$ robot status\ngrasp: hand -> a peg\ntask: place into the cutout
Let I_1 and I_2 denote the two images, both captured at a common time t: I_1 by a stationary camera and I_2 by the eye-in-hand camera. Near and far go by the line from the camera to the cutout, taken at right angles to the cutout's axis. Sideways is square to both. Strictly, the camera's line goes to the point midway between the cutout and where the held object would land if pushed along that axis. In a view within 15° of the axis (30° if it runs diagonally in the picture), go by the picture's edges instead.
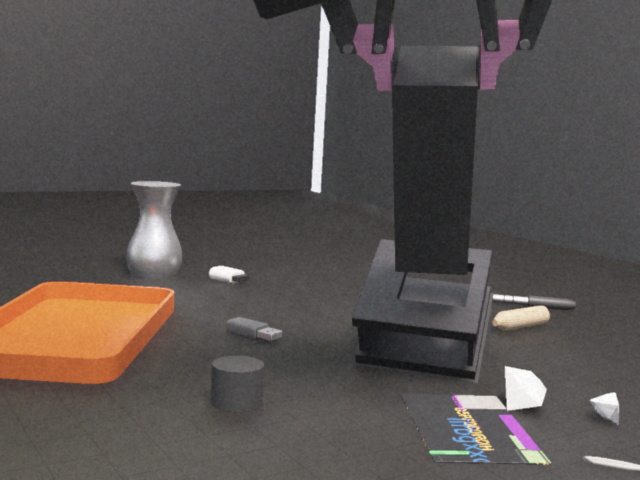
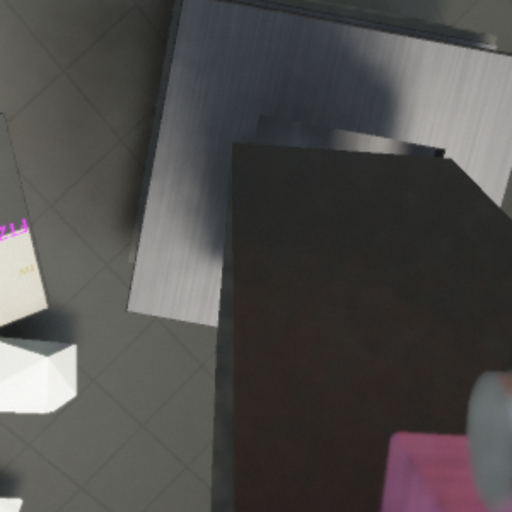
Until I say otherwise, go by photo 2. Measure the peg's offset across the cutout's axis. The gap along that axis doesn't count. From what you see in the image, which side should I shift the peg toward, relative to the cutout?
The right
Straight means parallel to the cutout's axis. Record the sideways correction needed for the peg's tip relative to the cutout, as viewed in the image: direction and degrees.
Left, 2°
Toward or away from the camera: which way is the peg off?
Toward the camera
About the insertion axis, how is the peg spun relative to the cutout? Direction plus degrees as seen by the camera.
CCW 7°
